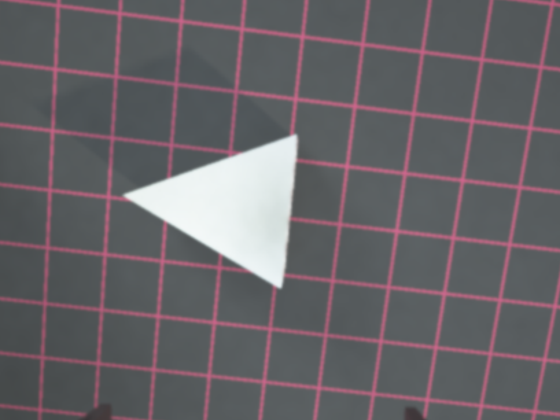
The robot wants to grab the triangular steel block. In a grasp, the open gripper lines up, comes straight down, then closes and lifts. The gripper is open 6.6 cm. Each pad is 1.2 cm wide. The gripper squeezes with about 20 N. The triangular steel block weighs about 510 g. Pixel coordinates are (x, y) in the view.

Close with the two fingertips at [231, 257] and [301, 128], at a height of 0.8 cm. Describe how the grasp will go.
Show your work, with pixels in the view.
Way in: clear.
The fingers overlap it by 2.2 cm from their tips.
Width at the pads: 5.6 cm
Once gripped, the pads press on it head-on.
Weight: about 510 g
Center of mass: [238, 205], 1.4 cm horizontally from the middle of where it's gripped
The pads can hold that.
Answer: It's held firmly, and lifts cleanly.
